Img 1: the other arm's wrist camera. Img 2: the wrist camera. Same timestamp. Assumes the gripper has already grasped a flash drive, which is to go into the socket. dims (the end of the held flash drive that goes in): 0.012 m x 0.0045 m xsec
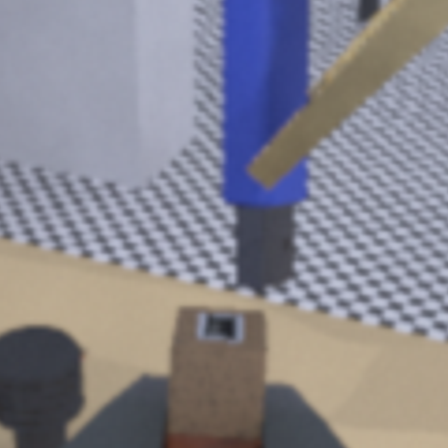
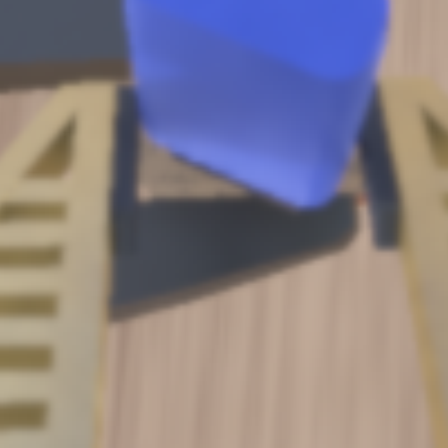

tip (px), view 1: (265, 284)
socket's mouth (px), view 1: (220, 326)
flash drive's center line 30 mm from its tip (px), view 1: (266, 74)
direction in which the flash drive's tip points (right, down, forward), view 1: [0.00, 0.99, 0.16]
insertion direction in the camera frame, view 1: [-0.07, 0.96, 0.25]
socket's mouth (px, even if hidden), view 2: (247, 105)
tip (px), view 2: (243, 162)
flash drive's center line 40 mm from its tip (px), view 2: (253, 40)
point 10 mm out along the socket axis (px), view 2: (239, 86)
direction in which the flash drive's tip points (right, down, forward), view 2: [0.00, 0.40, 0.92]
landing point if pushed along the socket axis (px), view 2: (249, 172)
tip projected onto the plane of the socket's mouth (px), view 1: (261, 329)
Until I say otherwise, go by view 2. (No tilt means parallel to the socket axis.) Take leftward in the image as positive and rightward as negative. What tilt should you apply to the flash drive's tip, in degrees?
-5°
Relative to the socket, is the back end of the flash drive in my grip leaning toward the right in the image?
Yes
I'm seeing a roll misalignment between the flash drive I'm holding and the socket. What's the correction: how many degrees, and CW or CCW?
25° CCW
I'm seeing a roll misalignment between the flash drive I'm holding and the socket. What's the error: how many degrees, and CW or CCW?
25° CW
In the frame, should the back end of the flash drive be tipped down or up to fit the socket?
down
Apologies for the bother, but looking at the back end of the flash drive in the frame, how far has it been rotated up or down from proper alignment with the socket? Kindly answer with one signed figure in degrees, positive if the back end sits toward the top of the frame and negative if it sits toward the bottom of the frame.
+4°
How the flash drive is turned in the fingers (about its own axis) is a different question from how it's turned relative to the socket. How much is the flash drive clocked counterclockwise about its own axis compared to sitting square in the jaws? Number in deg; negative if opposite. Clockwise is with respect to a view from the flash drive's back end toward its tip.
-25
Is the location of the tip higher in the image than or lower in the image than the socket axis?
lower
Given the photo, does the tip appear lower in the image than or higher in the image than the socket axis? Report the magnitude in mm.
lower, 6.1 mm
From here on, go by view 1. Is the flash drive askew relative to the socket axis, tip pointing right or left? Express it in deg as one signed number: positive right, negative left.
+4
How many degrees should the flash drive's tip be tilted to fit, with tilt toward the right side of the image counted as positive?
-4°
